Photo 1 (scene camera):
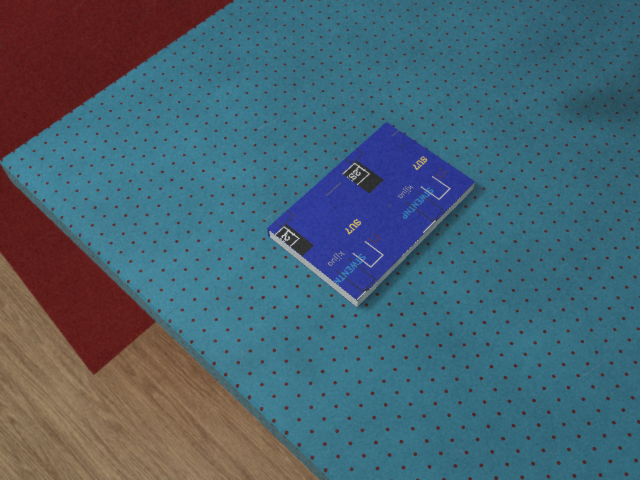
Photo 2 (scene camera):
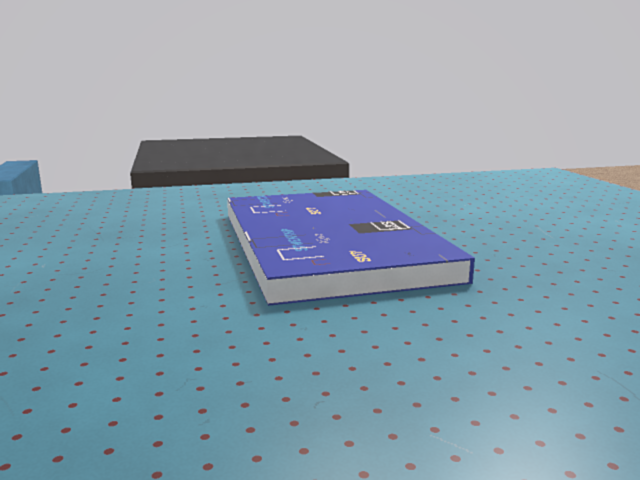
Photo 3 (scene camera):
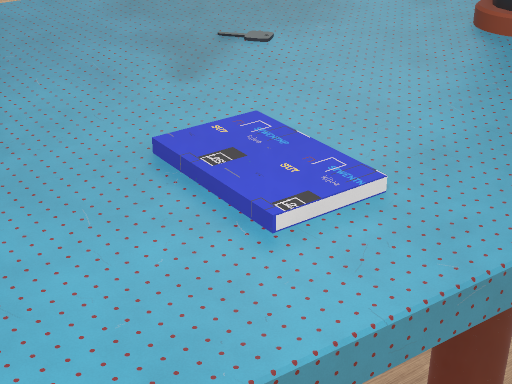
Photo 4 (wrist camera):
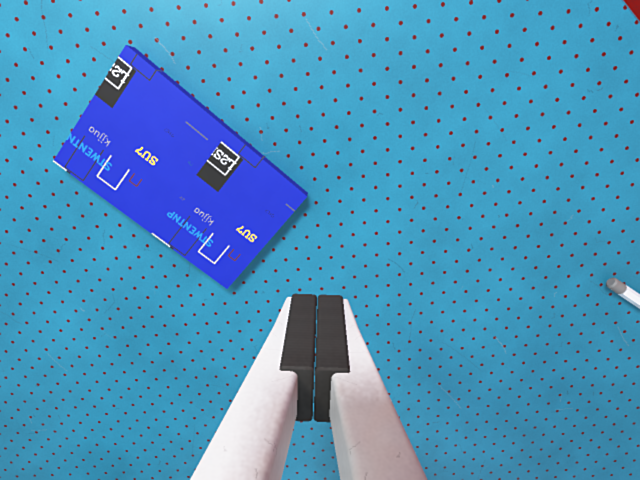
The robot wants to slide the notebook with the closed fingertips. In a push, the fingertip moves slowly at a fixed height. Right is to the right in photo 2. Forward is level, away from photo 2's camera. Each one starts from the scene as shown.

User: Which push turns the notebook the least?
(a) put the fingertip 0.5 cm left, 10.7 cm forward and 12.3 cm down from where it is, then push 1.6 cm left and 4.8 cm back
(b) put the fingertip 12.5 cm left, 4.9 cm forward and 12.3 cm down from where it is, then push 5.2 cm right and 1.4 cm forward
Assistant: (b)

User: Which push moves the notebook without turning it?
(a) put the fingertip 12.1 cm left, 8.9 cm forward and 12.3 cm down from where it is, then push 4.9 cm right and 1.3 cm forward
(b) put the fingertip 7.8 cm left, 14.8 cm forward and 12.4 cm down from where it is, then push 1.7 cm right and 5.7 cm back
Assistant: (b)

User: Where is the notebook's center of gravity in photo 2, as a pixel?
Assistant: (329, 233)

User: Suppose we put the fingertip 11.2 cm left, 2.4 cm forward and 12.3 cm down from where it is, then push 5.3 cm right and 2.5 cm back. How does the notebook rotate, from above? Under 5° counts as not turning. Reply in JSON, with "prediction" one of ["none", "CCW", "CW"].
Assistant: {"prediction": "CCW"}

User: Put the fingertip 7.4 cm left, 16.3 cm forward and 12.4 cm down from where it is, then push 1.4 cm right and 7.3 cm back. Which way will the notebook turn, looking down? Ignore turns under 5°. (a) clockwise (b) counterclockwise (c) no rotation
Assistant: c

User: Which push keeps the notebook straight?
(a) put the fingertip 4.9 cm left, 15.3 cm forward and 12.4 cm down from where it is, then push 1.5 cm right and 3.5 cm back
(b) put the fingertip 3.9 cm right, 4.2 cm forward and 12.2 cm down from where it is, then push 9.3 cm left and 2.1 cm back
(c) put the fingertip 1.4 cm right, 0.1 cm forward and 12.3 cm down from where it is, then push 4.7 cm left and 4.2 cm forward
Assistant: (c)

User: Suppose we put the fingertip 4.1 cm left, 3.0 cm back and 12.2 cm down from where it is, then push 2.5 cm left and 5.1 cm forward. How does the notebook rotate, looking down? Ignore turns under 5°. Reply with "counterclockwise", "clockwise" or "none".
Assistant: clockwise

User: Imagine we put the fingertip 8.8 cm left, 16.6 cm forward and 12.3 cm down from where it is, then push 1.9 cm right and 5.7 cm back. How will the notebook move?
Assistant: It slides along with almost no turn.
